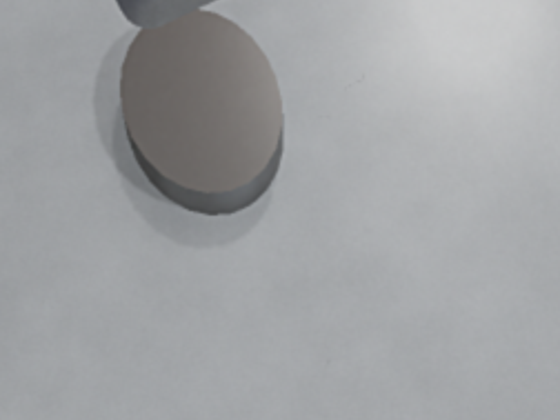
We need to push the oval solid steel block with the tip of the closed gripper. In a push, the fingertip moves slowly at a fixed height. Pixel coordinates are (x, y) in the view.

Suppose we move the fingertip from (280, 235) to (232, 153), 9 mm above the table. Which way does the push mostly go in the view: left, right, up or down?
up

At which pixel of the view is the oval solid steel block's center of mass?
(202, 107)

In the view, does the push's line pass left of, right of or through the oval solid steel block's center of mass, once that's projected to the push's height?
Through it

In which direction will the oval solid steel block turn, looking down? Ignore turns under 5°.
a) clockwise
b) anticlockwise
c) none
c
